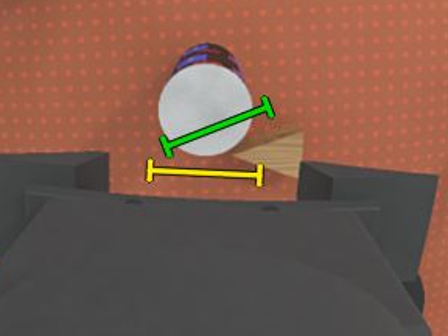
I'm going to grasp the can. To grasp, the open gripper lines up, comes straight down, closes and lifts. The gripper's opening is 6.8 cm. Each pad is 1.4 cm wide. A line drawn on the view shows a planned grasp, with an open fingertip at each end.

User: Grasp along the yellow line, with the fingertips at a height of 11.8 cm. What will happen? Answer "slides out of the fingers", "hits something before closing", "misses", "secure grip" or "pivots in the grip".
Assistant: misses
